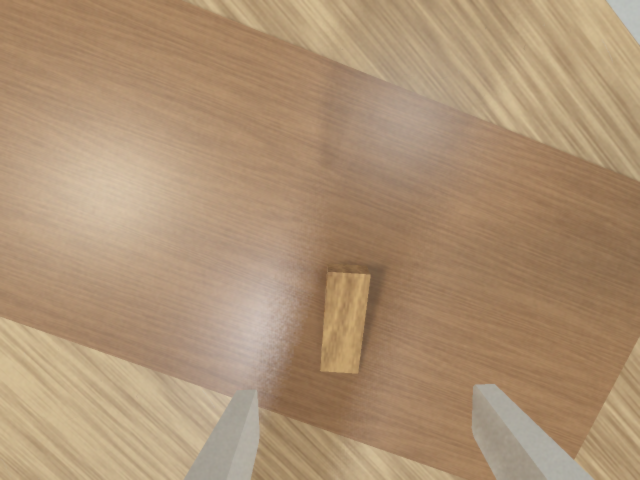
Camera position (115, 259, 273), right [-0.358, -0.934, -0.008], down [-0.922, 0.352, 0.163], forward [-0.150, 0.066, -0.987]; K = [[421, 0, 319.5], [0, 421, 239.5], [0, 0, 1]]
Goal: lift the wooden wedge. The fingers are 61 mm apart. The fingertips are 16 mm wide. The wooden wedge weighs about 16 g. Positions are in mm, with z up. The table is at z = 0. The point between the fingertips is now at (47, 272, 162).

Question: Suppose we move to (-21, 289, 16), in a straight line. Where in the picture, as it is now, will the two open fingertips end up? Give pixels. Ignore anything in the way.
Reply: (308, 384) and (401, 382)

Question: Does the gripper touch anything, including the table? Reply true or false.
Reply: false

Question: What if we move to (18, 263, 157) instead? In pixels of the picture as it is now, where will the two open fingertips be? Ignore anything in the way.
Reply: (325, 474) and (525, 470)

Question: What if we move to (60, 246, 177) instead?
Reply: (327, 366) and (579, 360)

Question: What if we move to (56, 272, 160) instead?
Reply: (247, 381) and (460, 376)

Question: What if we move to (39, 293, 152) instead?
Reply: (210, 437) and (404, 433)

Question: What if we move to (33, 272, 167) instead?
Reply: (274, 465) and (493, 460)

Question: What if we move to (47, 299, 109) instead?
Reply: (218, 361) and (366, 357)

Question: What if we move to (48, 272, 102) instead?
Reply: (279, 331) and (422, 327)

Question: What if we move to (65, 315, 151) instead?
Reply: (114, 388) and (309, 384)
